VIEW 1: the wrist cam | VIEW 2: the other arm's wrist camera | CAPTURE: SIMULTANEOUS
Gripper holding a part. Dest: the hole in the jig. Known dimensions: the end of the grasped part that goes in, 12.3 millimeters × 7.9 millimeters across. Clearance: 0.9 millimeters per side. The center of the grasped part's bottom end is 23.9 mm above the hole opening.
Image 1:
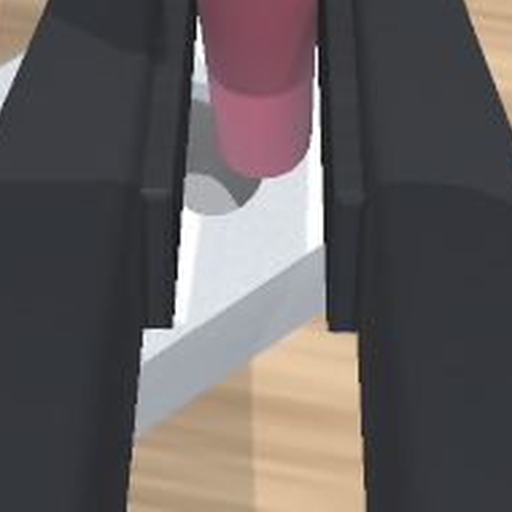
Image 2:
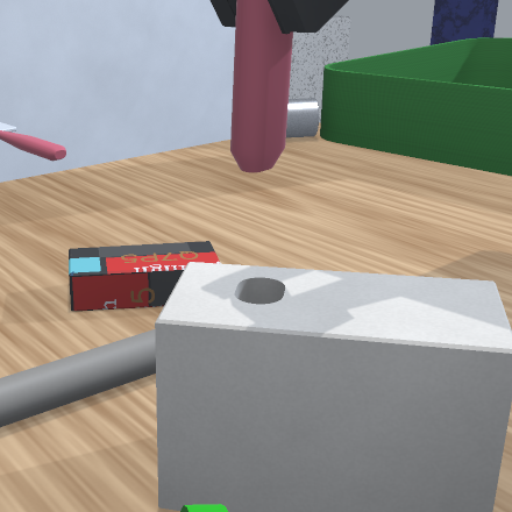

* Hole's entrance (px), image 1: [201, 147]
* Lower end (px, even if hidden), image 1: [264, 120]
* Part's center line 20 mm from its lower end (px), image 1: [261, 37]
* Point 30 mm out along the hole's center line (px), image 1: [198, 45]
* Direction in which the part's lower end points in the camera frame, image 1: [0.01, 0.44, 0.90]
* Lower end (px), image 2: [256, 168]
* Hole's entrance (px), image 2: [260, 290]
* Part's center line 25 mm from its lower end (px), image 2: [263, 40]
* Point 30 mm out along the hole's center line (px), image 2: [265, 146]
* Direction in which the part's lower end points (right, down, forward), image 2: [0.03, 0.90, 0.42]
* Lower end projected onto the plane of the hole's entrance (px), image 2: [253, 277]
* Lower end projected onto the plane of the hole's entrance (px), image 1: [258, 192]
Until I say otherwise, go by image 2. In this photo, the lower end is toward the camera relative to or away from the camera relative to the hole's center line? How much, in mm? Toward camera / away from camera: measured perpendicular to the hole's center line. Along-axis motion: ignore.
Away, 6.9 mm
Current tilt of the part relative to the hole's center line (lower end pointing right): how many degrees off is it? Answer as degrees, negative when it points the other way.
-1
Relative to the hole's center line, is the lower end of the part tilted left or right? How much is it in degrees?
Left, 1 degree
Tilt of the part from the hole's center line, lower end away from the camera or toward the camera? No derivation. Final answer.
Away
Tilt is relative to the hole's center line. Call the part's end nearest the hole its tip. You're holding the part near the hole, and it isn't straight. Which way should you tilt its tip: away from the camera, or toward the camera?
toward
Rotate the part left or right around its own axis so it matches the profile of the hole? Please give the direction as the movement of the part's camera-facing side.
Right
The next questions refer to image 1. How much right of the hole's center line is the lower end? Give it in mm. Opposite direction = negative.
+5.6
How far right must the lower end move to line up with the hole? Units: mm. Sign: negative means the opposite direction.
-5.6
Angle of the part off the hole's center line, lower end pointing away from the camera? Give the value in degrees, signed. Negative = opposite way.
-1
